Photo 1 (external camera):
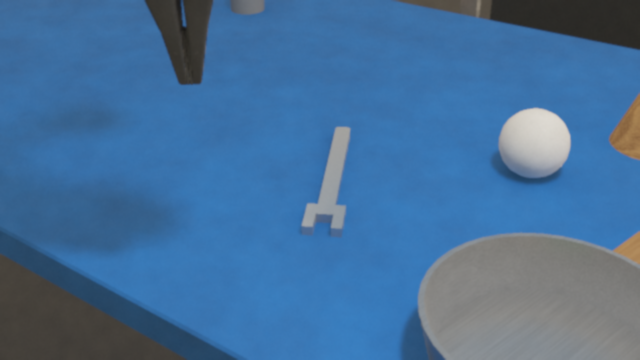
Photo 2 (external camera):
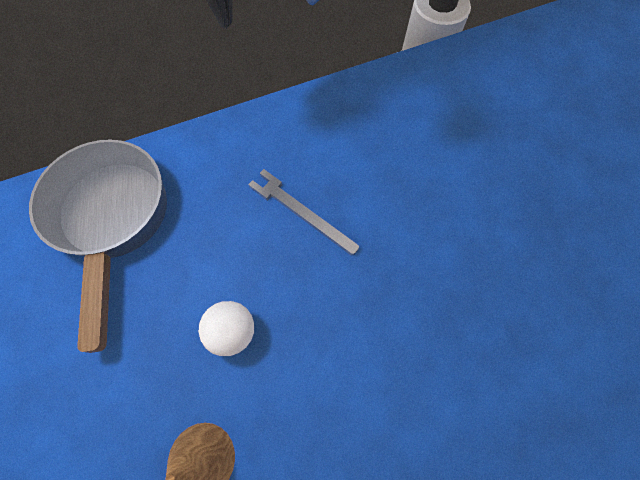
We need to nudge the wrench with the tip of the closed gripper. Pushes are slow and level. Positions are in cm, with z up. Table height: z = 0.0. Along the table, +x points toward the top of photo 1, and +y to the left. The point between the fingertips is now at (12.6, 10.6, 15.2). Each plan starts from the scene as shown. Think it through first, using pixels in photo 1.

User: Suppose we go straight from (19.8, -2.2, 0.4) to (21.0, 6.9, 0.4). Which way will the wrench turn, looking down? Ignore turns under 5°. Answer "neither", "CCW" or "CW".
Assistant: Center of mass: (332, 180)
Path: (392, 223) to (273, 215)
Looking along the push, its line passes 5.7 cm left of the center of mass.
Pushing on the left turns it clockwise.
Answer: CW

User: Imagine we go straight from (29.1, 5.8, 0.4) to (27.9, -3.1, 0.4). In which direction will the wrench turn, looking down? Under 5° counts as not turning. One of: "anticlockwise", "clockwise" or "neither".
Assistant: Center of mass: (332, 180)
Path: (290, 162) to (395, 168)
Looking along the push, its line passes 2.4 cm left of the center of mass.
Pushing on the left turns it clockwise.
Answer: clockwise

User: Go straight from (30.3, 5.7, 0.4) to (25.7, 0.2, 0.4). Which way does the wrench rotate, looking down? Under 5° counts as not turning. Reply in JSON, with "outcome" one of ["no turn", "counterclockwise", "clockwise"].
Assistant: Center of mass: (332, 180)
Path: (292, 155) to (358, 183)
Looking along the push, its line passes 1.0 cm left of the center of mass.
Pushing on the left turns it clockwise.
Answer: {"outcome": "clockwise"}

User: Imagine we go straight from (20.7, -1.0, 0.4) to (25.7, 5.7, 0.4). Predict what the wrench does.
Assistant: Center of mass: (332, 180)
Path: (376, 216) to (290, 183)
Looking along the push, its line passes 2.4 cm left of the center of mass.
Pushing on the left turns it clockwise.
Answer: It slides, and turns clockwise by about 30° (seen from above).

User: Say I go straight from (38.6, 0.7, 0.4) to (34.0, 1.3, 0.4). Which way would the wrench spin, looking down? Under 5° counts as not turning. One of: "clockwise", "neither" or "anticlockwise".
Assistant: Center of mass: (332, 180)
Path: (346, 113) to (341, 135)
The line of the push goes through the center of mass.
That leaves almost no lever to turn it.
Answer: neither
